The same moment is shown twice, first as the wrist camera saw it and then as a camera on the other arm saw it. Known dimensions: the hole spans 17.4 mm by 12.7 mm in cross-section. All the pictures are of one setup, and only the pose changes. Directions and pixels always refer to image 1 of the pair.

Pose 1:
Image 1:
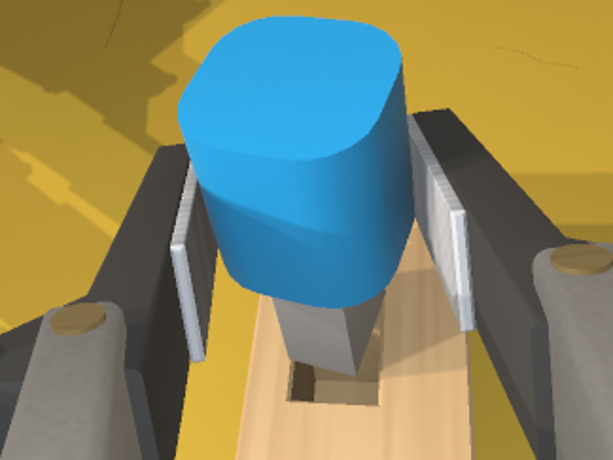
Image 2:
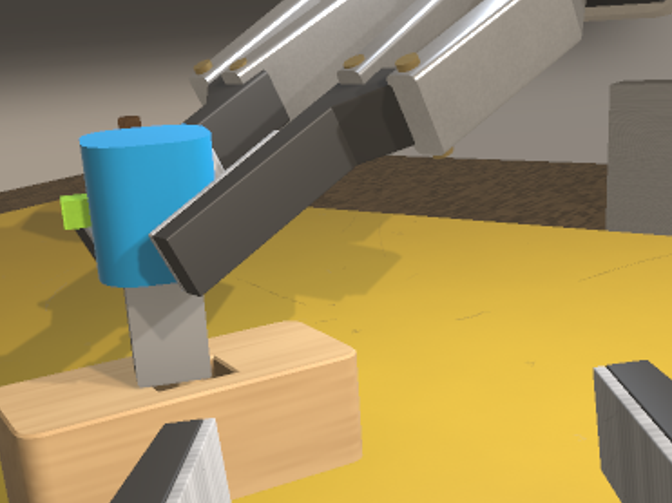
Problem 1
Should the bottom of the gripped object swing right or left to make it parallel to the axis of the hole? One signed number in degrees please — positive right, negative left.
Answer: -2

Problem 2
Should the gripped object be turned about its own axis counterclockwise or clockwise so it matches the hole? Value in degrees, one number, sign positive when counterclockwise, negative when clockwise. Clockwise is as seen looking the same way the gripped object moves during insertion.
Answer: 15

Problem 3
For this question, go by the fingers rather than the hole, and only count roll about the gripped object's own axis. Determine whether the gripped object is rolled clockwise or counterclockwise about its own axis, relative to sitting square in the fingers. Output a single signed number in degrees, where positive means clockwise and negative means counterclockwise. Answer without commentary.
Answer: 25

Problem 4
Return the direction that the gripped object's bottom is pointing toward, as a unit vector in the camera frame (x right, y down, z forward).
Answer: [0.20, 0.74, 0.65]

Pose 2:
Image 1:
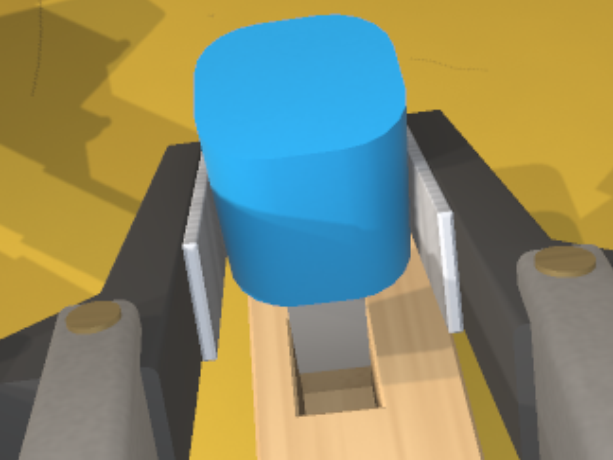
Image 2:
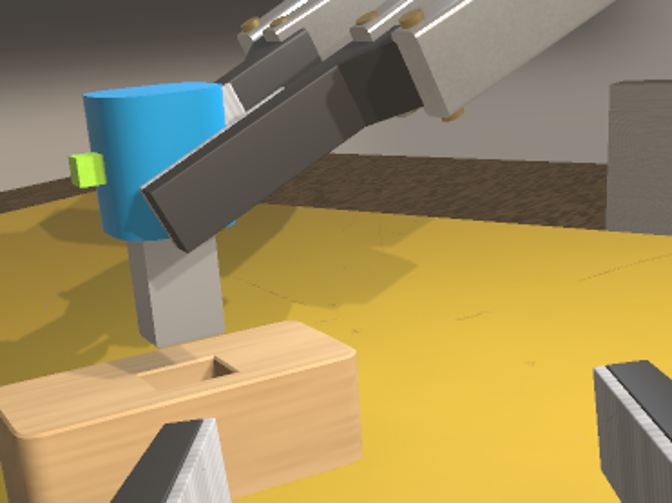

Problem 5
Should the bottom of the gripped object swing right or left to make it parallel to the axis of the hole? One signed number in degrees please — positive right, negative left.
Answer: 0

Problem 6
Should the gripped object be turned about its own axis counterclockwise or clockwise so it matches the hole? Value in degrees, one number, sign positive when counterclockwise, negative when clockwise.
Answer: 0

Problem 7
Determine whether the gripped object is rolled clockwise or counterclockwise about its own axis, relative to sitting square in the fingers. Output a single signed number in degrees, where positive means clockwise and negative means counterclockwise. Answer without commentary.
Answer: 0

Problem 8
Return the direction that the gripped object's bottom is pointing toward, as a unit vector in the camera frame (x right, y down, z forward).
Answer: [0.15, 0.74, 0.66]
